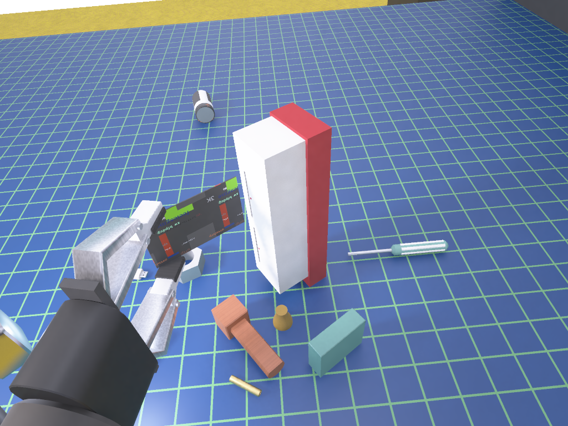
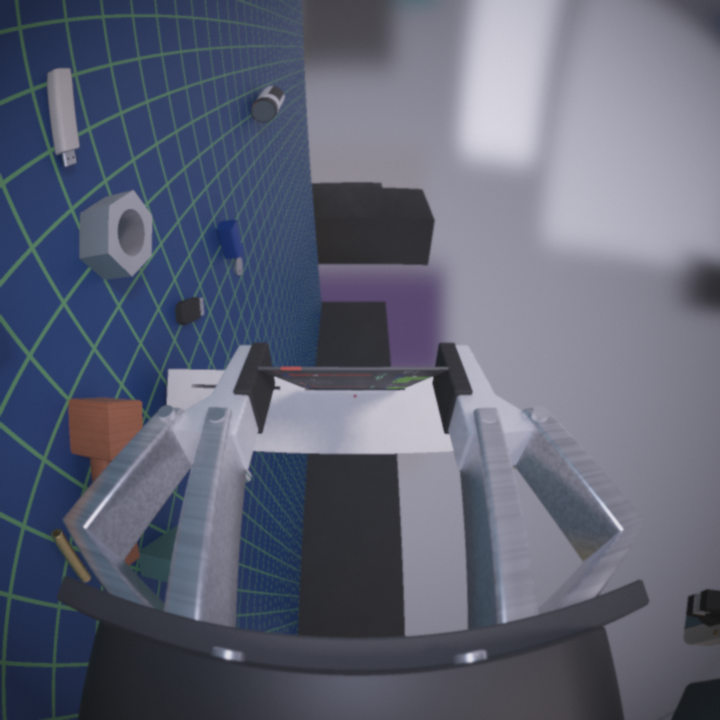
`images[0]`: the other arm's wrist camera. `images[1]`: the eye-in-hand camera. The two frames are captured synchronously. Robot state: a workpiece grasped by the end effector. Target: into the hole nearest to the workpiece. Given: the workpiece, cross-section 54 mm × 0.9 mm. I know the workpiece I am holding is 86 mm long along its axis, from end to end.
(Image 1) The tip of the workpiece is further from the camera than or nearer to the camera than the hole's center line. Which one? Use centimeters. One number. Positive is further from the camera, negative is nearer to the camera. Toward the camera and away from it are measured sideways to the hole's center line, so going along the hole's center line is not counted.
0.03

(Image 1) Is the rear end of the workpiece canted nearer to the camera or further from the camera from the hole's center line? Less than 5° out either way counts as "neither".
neither
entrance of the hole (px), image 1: (248, 195)
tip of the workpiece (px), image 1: (240, 200)
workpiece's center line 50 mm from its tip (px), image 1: (188, 226)
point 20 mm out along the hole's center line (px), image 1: (228, 205)
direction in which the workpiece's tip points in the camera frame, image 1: [0.81, -0.45, 0.38]
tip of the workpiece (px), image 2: (354, 387)
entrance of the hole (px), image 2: (355, 388)
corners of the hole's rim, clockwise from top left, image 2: (304, 386), (405, 386), (405, 390), (304, 390)
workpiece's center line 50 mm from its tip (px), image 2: (353, 379)
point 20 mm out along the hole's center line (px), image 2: (354, 386)
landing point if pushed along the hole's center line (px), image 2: (354, 388)
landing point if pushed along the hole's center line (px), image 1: (248, 196)
